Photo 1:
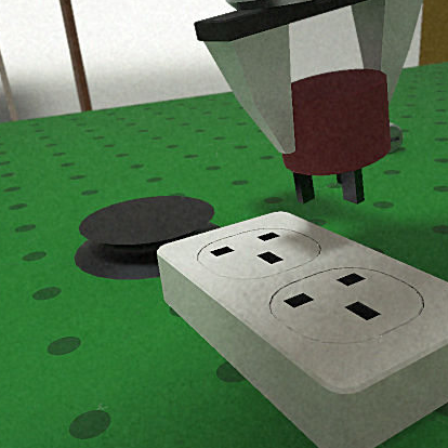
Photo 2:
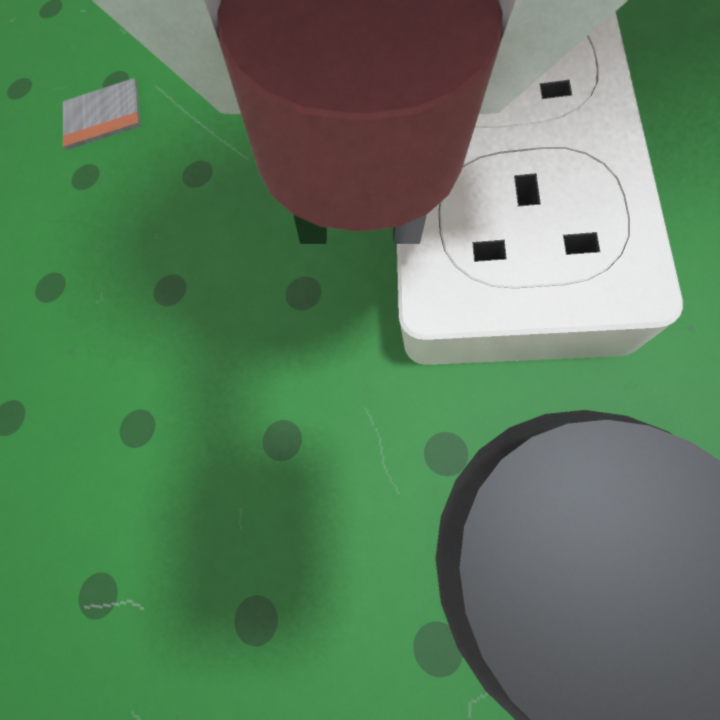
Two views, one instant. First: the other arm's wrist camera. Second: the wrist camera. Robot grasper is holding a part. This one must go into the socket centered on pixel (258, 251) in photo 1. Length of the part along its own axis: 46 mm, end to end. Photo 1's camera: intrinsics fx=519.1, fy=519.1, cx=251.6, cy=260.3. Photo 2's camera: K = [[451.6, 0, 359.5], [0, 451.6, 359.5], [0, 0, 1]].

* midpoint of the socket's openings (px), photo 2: (530, 214)
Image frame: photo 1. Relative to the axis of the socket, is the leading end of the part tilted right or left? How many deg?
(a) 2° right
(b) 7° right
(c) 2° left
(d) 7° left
b
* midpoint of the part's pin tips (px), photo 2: (360, 203)
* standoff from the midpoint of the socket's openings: 11.9 mm
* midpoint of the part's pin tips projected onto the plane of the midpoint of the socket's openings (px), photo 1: (341, 223)
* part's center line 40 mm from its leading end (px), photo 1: (330, 99)
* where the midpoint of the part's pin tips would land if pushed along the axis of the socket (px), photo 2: (366, 231)
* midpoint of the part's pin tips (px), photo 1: (341, 196)
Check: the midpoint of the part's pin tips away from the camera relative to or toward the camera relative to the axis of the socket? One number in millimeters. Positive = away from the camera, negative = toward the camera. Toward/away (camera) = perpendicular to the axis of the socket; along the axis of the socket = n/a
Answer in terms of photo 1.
26.1
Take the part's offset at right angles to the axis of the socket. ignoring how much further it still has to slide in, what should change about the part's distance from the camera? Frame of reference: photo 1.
make it closer
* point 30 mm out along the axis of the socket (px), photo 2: (561, 121)
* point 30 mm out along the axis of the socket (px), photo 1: (254, 175)
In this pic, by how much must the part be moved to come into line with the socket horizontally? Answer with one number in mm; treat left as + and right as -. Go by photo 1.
+33.2 mm
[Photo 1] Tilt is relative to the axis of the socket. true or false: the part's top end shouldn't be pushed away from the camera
false
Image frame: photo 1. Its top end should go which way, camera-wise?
Away from the camera.
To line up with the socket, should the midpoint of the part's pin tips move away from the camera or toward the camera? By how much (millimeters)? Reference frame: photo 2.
away, 4.8 mm
